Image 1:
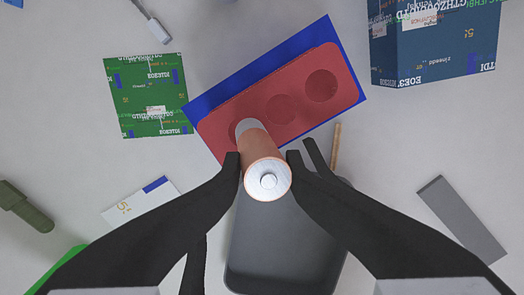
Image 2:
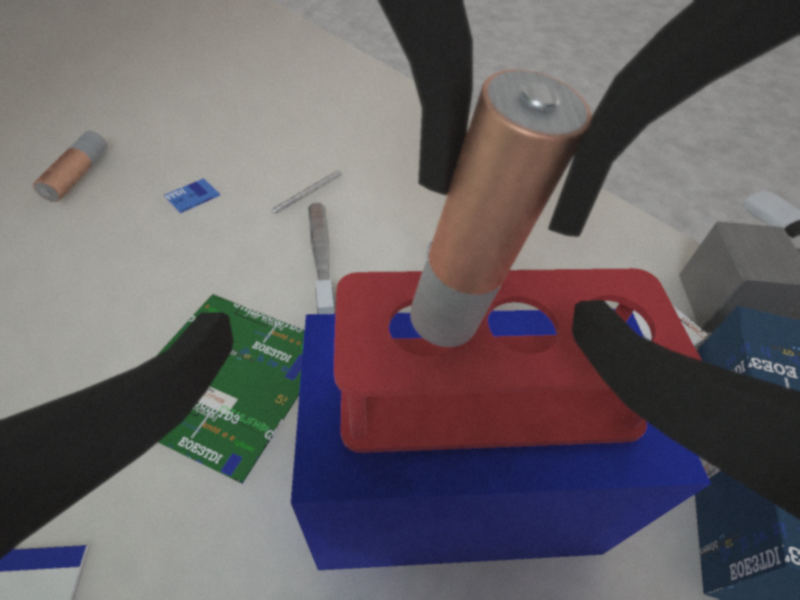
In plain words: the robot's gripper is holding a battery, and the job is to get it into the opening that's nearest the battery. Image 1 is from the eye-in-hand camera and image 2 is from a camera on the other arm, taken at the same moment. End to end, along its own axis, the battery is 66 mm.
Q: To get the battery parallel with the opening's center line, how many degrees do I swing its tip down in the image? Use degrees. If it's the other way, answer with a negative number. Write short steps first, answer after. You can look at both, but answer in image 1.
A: Tip at x=249, y=132
50 mm back along its center line: x=262, y=164
If it were straight, that would be at x=245, y=162
The difference has a component of 2.3 px down in the image
At about 2.21 px/mm, that's 2.3 / 2.21 = 1.0 mm
Its tail end leans asin(1.0 / 50) = 1° that way, so its tip points up in the image
So: +1
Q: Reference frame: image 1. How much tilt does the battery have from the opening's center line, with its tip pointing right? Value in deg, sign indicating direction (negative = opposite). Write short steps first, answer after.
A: Tip at x=249, y=132
50 mm back along its center line: x=262, y=164
If it were straight, that would be at x=245, y=162
The difference has a component of 16.9 px right
At about 2.38 px/mm, that's 16.9 / 2.38 = 7.1 mm
Its tail end leans asin(7.1 / 50) = 8° that way, so its tip points left
So: -8
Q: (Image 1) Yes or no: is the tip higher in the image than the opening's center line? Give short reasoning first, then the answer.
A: Tip at x=249, y=132, opening at x=243, y=132
Gap along the axis ≈ 4.8 mm
Pushed straight in, it lands at x=250, y=130
Its miss has a component of 2.4 px up in the image
Scale that way ≈ 1.53 px/mm
Offset = 2.4 / 1.53 = 1.6 mm
So: yes
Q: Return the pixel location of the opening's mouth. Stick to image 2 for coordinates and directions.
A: x=424, y=325
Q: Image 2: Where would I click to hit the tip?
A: x=443, y=317
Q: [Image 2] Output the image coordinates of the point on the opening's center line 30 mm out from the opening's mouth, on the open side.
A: x=435, y=247
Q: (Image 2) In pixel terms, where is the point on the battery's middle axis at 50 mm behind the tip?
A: x=506, y=173
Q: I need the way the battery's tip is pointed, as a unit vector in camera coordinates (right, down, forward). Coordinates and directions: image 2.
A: [-0.16, 0.56, 0.81]
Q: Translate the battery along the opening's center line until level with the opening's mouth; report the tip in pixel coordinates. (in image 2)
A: x=441, y=328
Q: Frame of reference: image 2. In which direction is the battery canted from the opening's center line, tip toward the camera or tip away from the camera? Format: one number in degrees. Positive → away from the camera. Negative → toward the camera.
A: +4
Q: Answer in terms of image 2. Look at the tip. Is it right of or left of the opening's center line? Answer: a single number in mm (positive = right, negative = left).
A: +4.7
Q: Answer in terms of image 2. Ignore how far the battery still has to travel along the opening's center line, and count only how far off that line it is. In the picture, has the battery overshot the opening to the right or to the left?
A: It has overshot to the right.
